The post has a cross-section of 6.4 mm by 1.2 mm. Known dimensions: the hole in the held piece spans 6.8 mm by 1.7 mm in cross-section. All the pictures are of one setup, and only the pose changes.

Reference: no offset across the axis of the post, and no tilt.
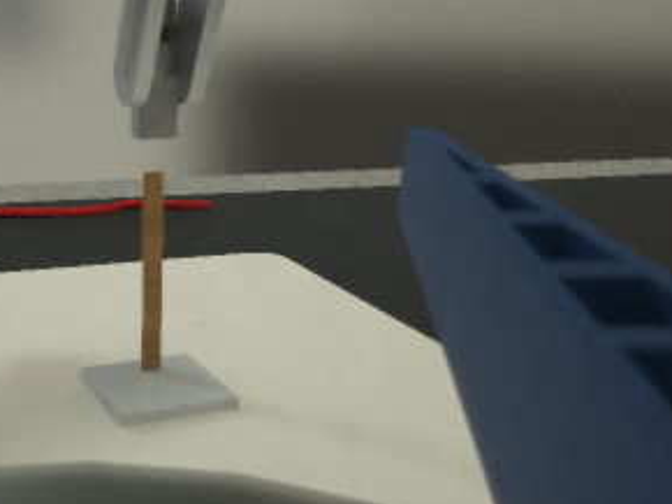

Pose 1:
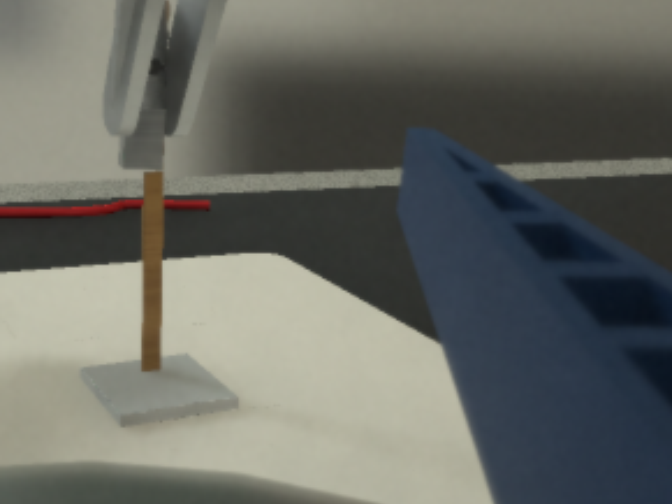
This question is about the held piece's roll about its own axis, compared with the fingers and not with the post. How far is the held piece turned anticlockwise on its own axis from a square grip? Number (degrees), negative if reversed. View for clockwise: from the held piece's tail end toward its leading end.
-8
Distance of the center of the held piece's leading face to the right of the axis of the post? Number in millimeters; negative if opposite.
-4
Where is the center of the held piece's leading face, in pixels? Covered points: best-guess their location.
(140, 167)
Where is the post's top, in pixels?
(153, 171)
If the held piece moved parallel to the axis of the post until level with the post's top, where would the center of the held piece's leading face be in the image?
(140, 172)

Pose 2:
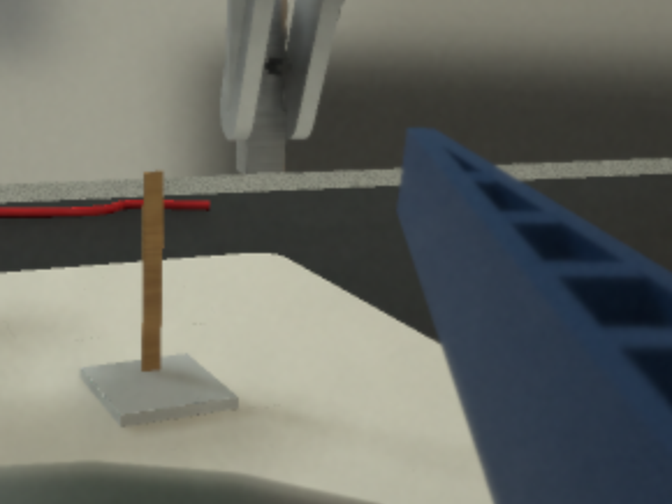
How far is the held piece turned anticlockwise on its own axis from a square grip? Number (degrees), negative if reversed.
8
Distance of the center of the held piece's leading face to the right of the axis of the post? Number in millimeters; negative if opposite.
30
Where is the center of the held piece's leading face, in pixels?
(260, 172)
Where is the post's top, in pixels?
(153, 171)
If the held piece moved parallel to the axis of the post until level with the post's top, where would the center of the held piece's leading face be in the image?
(259, 180)

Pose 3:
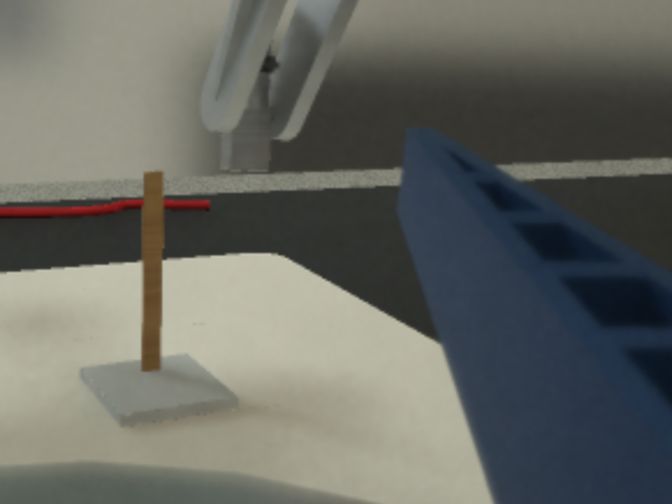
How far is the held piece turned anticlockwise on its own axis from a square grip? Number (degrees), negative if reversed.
0
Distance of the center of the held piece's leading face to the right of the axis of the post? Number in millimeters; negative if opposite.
26
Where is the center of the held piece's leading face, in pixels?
(244, 169)
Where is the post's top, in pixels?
(153, 171)
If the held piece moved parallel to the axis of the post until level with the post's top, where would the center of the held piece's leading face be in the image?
(244, 179)

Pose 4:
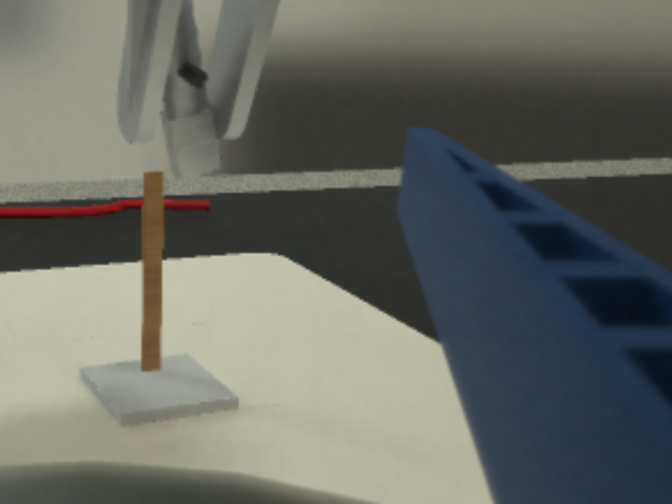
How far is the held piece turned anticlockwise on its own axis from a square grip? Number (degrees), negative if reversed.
2
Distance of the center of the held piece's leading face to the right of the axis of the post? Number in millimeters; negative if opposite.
12
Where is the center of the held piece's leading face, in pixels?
(196, 170)
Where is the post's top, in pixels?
(153, 171)
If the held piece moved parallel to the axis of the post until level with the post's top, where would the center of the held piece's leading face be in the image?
(196, 191)

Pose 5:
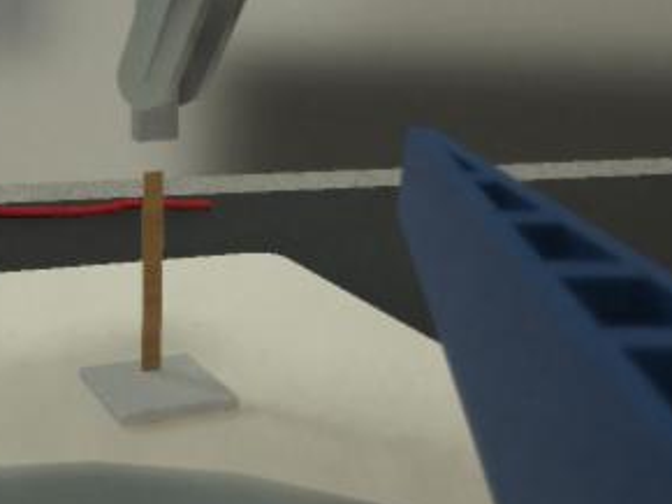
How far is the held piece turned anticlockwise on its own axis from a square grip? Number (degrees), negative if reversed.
-32
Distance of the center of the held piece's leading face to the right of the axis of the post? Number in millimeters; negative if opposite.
0
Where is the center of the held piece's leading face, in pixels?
(154, 140)
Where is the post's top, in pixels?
(153, 171)
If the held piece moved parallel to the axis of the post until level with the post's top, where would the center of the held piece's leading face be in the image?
(154, 171)

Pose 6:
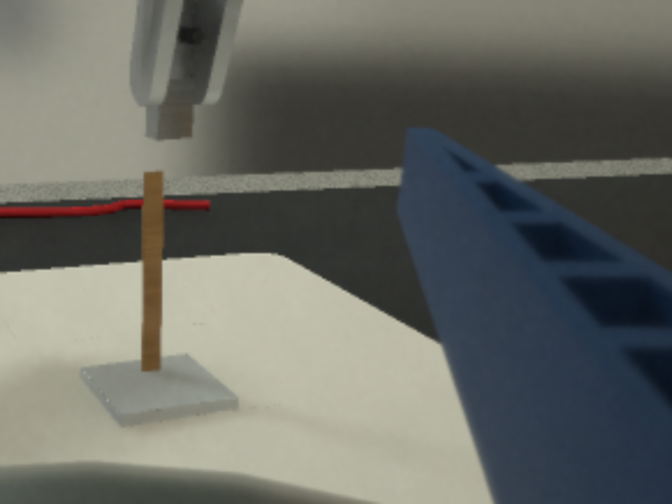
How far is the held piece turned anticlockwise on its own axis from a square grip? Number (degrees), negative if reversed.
10
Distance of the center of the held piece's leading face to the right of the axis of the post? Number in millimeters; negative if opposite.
4
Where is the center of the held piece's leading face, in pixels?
(168, 138)
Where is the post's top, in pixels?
(153, 171)
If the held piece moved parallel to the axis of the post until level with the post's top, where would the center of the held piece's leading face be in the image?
(168, 173)
